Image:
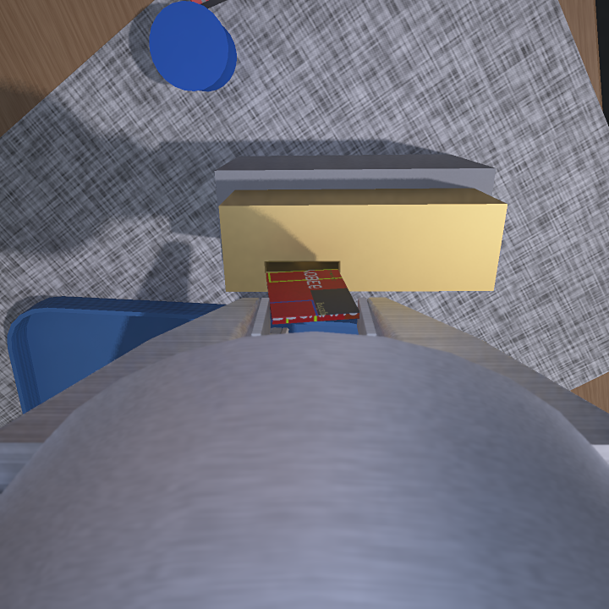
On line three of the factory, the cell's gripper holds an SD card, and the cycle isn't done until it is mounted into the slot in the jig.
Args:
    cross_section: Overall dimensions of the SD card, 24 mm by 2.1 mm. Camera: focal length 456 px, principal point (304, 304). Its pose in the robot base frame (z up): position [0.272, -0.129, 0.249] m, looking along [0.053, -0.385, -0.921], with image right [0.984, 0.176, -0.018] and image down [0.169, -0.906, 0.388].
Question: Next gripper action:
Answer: Tilt the SD card's rear end 8.5 deg left and 3.0 deg to the near side, pivoting on its leading end. Then slide it straight in.
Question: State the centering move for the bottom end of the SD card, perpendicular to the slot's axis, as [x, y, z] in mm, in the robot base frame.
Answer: [0.0, 0.0, 0.0]
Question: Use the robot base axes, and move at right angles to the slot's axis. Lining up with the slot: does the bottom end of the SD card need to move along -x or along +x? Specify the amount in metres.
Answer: 0.0000 m
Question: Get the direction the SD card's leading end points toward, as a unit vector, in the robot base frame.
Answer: [-0.15, 0.03, -0.99]
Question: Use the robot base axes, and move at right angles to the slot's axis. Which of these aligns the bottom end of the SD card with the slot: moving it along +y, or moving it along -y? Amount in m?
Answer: 0.0000 m
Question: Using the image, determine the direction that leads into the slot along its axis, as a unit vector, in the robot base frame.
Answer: [0.00, 0.00, -1.00]
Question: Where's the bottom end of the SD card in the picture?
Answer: (302, 273)
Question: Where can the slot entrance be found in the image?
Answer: (302, 267)
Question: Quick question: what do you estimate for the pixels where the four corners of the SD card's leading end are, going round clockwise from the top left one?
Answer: (265, 272), (337, 268), (337, 274), (266, 278)
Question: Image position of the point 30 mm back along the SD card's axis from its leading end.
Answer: (315, 315)
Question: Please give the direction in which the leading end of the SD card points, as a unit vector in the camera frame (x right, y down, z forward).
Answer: [-0.13, -0.44, 0.89]
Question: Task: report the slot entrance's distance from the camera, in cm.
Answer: 15.9 cm
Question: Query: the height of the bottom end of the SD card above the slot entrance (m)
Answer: 0.0070 m
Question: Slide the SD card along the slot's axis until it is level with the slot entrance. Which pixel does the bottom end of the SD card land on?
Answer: (302, 266)
